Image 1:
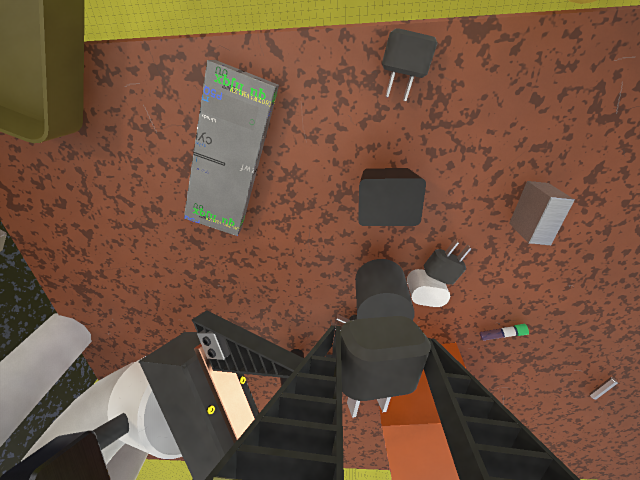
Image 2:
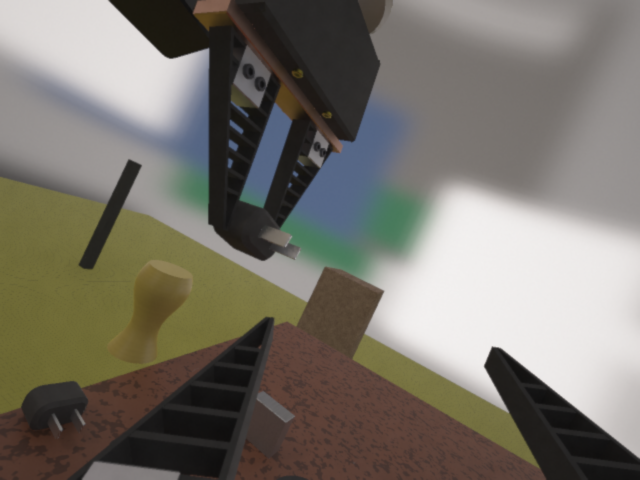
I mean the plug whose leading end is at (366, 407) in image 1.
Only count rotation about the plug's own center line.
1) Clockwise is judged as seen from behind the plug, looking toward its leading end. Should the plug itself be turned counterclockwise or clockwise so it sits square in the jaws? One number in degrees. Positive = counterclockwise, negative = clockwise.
-18
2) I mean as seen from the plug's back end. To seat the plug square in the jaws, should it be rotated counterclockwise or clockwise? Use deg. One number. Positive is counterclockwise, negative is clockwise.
-18
